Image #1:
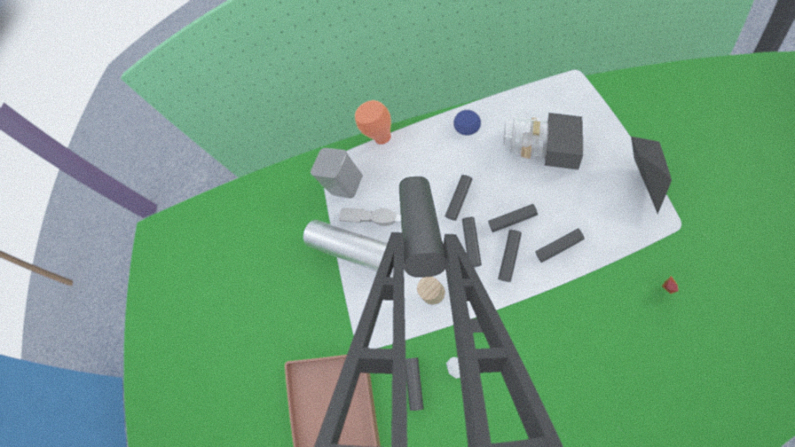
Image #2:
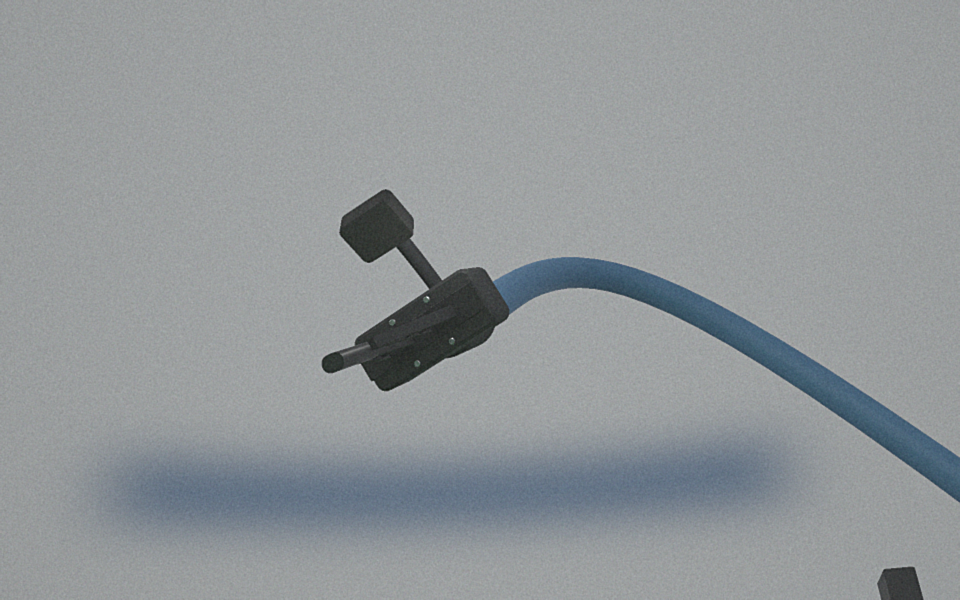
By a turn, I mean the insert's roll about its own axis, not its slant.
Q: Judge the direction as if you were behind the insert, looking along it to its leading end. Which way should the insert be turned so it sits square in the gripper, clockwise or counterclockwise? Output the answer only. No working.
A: clockwise

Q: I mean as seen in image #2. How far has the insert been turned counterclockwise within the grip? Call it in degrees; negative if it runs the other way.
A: -7

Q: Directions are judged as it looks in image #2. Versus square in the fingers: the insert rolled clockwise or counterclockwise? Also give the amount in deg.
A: 7 degrees clockwise

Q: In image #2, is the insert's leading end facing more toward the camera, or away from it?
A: toward

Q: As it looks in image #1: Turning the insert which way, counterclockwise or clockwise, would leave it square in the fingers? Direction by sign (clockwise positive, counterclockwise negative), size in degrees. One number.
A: 7
